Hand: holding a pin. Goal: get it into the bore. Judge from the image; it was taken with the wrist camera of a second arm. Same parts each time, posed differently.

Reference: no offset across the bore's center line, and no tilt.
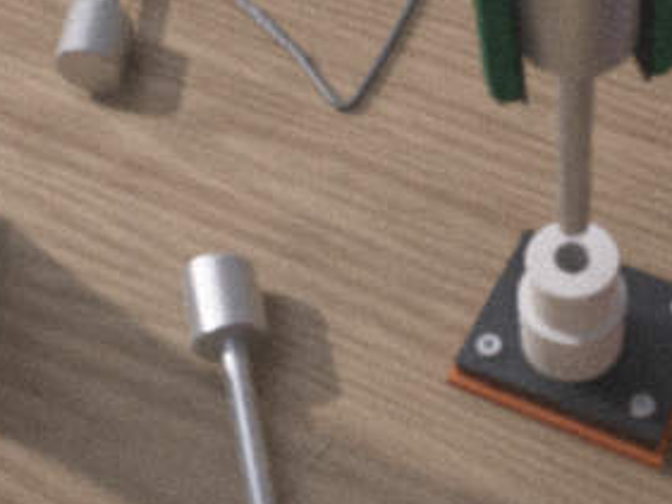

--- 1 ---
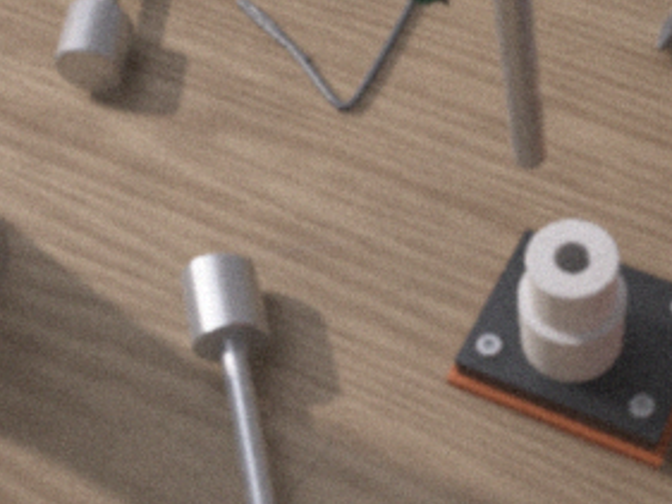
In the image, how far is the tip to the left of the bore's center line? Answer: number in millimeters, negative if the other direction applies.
7.0
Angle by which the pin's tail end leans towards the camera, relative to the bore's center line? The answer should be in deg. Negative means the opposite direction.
0
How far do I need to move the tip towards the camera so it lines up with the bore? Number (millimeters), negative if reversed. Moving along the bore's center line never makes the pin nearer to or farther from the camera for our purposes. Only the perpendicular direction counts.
4.7
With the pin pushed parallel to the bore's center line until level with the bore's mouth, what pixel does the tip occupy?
[534, 236]
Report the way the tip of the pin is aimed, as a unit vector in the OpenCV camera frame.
[0.03, 0.48, 0.88]
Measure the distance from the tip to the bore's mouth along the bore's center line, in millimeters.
23.3 mm

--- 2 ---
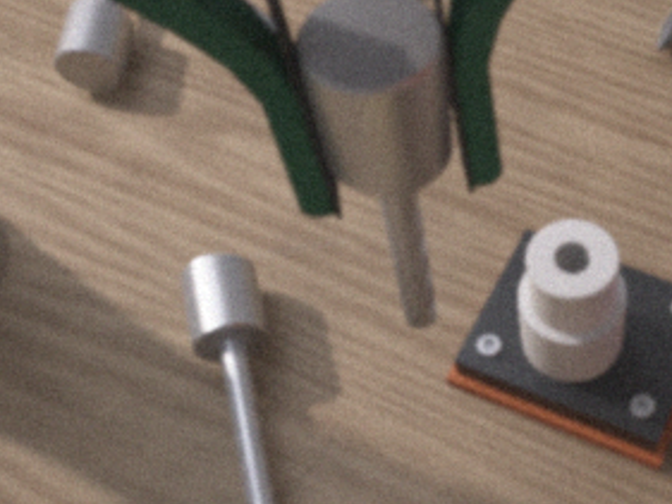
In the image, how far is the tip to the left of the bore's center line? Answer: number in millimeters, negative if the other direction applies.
27.1
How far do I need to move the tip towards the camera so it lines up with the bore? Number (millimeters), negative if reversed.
-11.6
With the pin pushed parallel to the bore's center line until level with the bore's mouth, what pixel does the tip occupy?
[426, 333]
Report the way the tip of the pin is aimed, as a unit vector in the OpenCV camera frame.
[-0.05, 0.49, 0.87]
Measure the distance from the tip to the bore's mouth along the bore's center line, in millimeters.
6.6 mm

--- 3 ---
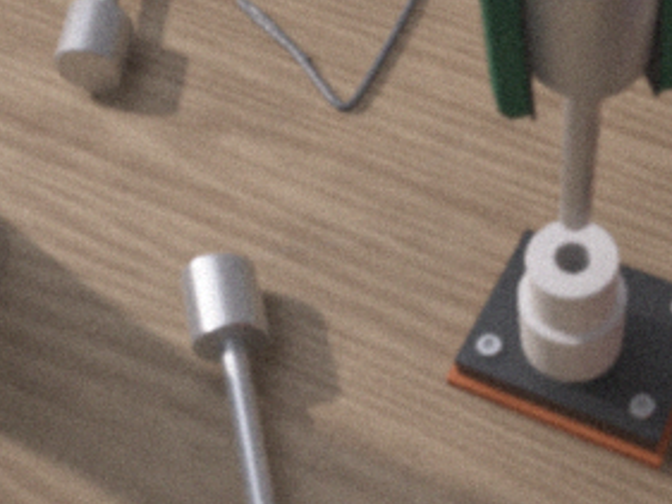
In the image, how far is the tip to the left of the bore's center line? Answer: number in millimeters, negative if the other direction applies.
-0.2
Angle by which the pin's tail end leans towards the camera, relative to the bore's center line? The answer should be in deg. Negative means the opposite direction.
6
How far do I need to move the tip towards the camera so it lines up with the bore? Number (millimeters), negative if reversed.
1.2
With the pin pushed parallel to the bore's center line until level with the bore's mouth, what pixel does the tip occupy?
[574, 251]
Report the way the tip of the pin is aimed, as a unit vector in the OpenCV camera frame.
[-0.03, 0.40, 0.92]
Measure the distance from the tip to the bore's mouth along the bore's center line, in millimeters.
10.6 mm

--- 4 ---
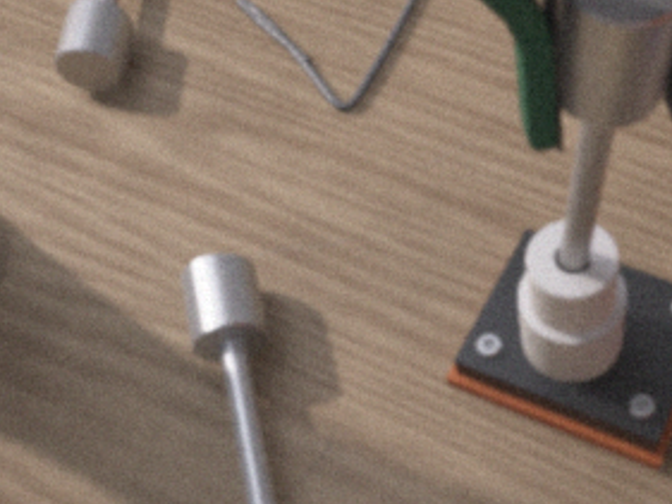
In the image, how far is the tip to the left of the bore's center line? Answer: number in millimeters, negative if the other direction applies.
-0.1
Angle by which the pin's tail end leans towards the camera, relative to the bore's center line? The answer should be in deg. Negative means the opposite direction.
-1
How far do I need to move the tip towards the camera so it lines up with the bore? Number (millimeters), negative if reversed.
-0.3
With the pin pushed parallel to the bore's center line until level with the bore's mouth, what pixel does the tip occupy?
[573, 258]
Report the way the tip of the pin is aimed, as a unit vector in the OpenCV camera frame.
[-0.10, 0.50, 0.86]
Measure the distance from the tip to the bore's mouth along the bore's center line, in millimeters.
0.4 mm
